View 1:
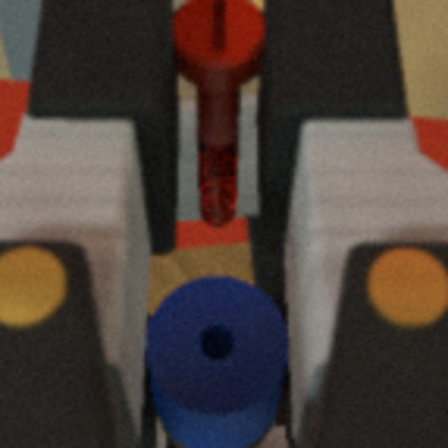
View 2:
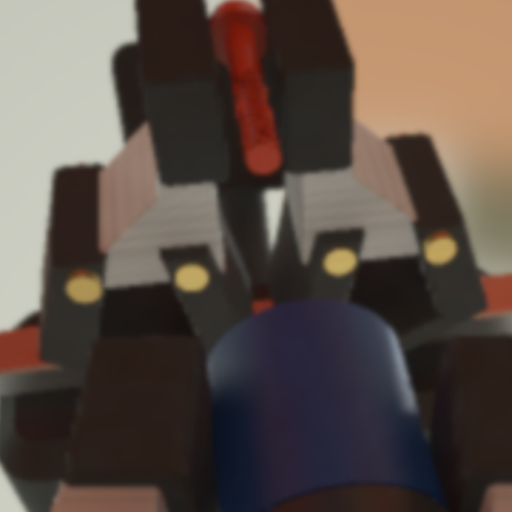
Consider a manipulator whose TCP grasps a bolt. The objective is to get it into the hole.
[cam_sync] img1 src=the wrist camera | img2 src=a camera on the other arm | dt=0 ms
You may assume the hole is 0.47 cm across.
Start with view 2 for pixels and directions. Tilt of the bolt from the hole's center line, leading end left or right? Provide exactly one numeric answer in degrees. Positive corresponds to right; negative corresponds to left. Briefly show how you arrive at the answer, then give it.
Leading end at [263, 159]
20 mm back along its center line: [244, 65]
If it were straight, that would be at [244, 65]
The difference has a component of 0.0 px right
At about 7.93 px/mm, that's 0.0 / 7.93 = 0.0 mm
Its back end leans asin(0.0 / 20) = 0° that way
Answer: 0
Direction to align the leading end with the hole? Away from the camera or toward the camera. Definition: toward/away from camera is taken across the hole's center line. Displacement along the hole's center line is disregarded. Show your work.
View 2: leading end at [263, 159], hole at [304, 373]
View 1: leading end at [217, 211], hole at [217, 342]
Let g be the gap along the axis, d the offset away from view 2's camera, and s the offset to the right in view 2
s ≈ 0.3 mm
In view 2 it looks 24.3 mm out along the axis: 0.75 g - 0.66 d = 24.3
In view 1 it looks 13.2 mm out along the axis: 0.35 g - 0.93 d + 0.11 s = 13.2
Solving: g = 29.8 mm, d = -2.9 mm
Answer: Away
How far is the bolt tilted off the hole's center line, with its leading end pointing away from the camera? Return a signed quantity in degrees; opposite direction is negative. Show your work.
Leading end at [263, 159]
20 mm back along its center line: [244, 65]
If it were straight, that would be at [244, 65]
The difference has a component of 0.0 px away from the camera
At about 7.87 px/mm, that's 0.0 / 7.87 = 0.0 mm
Its back end leans asin(0.0 / 20) = 0° that way
Answer: 0
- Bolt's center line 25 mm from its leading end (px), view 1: [218, 61]
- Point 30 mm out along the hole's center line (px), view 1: [217, 236]
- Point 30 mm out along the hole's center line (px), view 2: [265, 181]
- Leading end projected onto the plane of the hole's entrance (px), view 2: [303, 351]
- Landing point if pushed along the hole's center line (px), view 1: [217, 320]
